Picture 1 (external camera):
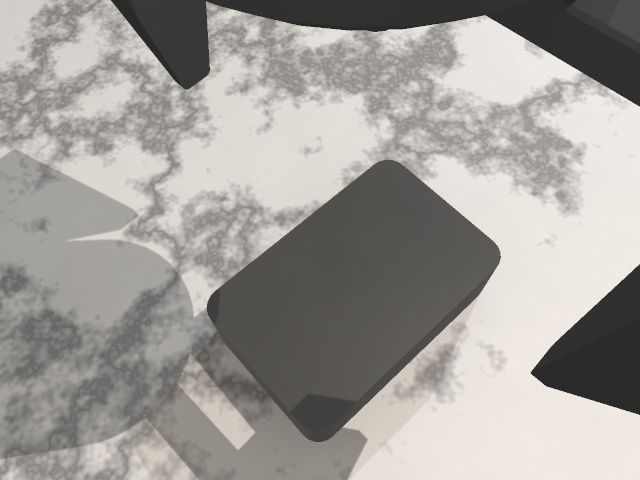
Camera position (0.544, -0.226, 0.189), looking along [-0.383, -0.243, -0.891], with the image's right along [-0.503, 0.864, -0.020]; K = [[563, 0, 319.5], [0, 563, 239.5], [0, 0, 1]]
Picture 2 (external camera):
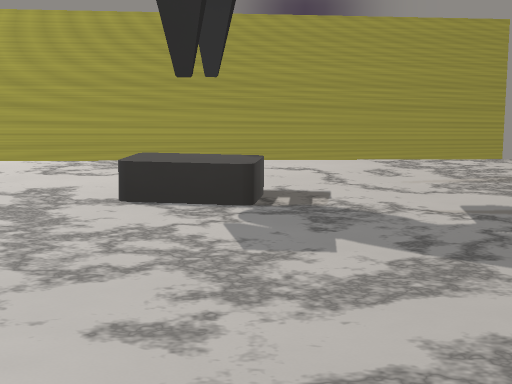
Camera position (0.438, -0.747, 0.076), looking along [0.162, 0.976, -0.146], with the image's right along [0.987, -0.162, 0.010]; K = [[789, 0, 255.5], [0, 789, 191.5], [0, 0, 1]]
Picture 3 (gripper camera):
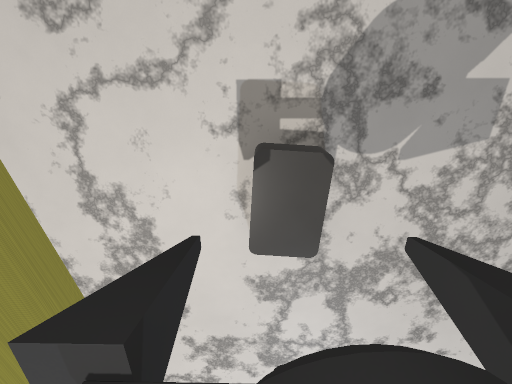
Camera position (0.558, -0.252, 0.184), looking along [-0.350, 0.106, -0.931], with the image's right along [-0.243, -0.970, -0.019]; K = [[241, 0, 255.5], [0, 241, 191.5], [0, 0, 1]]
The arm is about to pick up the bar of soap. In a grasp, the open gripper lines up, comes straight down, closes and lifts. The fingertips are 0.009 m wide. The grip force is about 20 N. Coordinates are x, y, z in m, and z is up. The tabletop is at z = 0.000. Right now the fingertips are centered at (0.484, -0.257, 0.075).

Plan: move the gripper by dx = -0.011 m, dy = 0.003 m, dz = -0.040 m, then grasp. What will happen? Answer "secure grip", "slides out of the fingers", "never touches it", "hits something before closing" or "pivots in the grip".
never touches it
